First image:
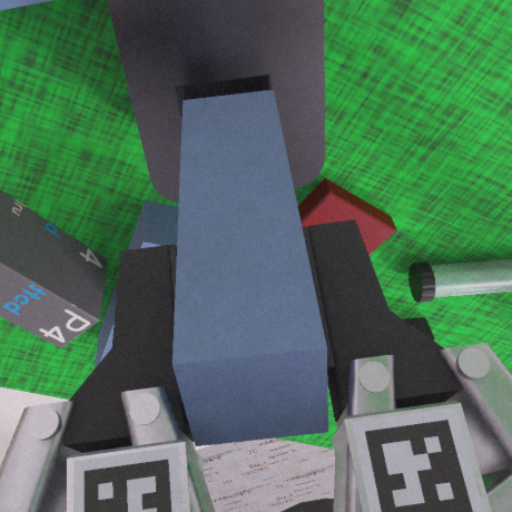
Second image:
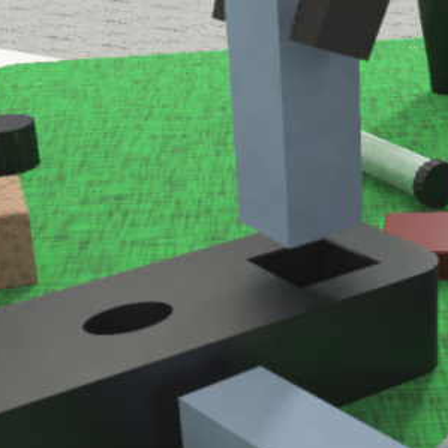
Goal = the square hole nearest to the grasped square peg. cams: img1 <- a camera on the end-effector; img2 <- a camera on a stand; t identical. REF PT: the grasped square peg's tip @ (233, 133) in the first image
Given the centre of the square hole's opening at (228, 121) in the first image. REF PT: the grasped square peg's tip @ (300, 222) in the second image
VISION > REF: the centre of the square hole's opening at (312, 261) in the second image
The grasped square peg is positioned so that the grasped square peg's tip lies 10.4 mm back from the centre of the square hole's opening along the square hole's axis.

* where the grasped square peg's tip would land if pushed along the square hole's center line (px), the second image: (302, 262)

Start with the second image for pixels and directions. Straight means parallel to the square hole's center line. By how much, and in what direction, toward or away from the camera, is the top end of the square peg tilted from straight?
2.3° toward the camera

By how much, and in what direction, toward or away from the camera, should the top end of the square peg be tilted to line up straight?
2.3° away from the camera
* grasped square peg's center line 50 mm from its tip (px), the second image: (291, 14)
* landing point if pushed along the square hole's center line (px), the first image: (229, 112)
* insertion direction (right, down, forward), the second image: [0.06, 0.89, 0.44]
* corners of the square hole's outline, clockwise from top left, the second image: (248, 259), (323, 236), (378, 262), (300, 287)

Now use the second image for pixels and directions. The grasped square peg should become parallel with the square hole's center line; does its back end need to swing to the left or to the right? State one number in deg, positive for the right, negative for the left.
-0.2

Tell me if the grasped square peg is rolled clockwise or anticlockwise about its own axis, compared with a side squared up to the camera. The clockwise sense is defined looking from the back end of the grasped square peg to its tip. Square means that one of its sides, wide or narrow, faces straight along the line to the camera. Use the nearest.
anticlockwise
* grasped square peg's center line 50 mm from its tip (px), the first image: (245, 279)
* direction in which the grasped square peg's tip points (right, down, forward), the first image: [-0.06, -0.63, 0.78]

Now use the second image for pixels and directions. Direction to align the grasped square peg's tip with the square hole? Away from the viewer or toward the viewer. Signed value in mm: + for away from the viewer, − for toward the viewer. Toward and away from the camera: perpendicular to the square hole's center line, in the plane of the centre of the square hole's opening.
+0.9

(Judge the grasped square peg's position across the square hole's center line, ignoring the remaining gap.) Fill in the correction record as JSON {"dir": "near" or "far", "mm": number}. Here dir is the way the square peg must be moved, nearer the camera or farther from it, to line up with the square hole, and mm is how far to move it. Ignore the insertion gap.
{"dir": "far", "mm": 0.9}
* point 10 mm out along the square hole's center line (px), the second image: (311, 222)
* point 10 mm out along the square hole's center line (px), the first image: (231, 142)
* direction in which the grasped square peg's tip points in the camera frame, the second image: [0.06, 0.88, 0.48]
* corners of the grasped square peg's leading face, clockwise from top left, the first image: (182, 100), (273, 89), (279, 164), (196, 174)

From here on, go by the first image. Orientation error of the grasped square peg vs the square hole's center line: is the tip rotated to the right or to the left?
right
